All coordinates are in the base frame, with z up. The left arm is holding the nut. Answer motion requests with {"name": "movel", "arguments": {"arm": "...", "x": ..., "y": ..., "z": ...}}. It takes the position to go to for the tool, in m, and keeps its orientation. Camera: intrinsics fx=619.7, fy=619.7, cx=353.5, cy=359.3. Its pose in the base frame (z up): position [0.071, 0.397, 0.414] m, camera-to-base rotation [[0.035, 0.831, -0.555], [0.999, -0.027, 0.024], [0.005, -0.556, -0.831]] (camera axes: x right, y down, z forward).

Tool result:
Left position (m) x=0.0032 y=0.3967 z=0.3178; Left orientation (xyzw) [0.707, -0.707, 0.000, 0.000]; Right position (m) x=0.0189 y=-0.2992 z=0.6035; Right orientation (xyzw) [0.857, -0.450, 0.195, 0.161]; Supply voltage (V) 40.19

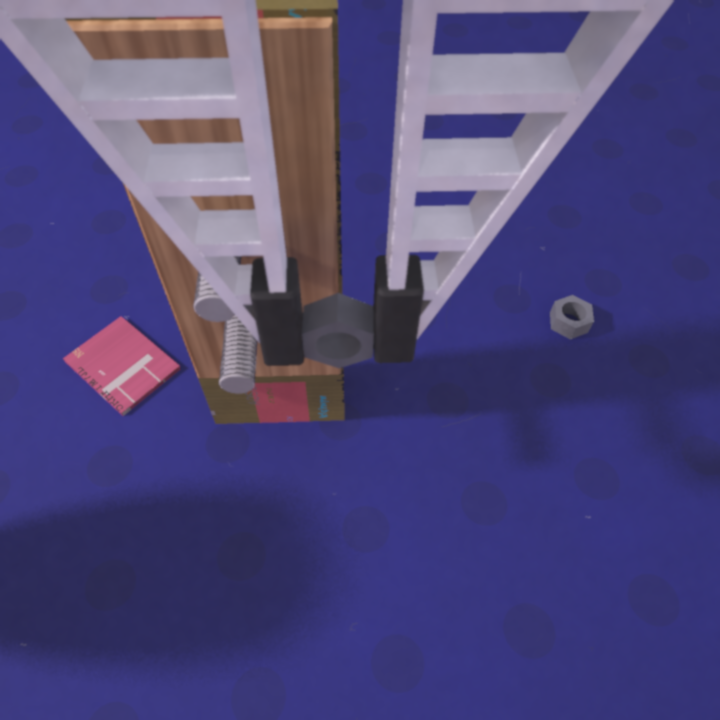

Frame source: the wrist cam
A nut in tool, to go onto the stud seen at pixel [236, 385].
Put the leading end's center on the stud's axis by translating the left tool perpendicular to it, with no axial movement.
{"name": "movel", "arguments": {"arm": "left", "x": 0.0032, "y": 0.3738, "z": 0.2936}}
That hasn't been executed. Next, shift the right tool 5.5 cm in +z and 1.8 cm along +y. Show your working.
Now at x=0.0189 y=-0.2992 z=0.6035
Move by x=0.0000 y=0.0180 z=0.0550
x: 0.0189 + 0.0000 = 0.0189
y: -0.2992 + 0.0180 = -0.2812
z: 0.6035 + 0.0550 = 0.6585
So: {"name": "movel", "arguments": {"arm": "right", "x": 0.0189, "y": -0.2812, "z": 0.6585}}
